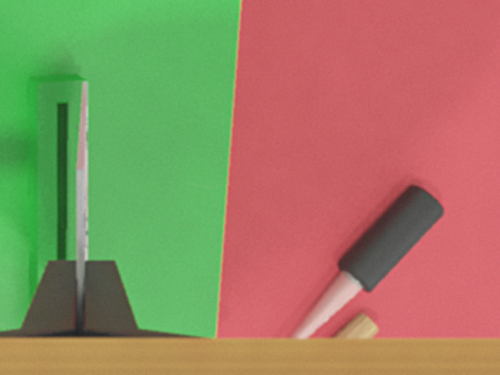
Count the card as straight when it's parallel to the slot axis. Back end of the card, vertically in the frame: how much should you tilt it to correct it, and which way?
6°, down

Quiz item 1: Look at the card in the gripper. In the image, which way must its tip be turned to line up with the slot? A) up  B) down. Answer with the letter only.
A

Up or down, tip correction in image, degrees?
Up 6°

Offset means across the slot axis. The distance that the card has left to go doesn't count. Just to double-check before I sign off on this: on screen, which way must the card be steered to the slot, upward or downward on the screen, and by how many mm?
Downward, 5.9 mm

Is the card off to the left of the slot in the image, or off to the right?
It's off to the right.

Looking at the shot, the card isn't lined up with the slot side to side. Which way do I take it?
Left

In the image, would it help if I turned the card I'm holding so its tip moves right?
No

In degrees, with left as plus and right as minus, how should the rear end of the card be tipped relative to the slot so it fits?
-21°
